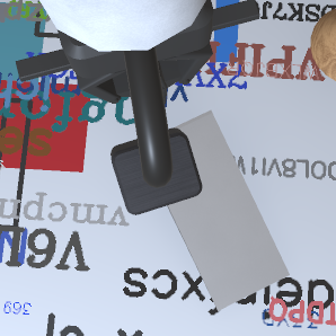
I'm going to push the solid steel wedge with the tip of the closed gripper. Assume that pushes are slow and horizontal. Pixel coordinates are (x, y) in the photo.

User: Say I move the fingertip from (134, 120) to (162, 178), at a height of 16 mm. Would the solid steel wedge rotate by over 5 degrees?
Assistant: Yes.
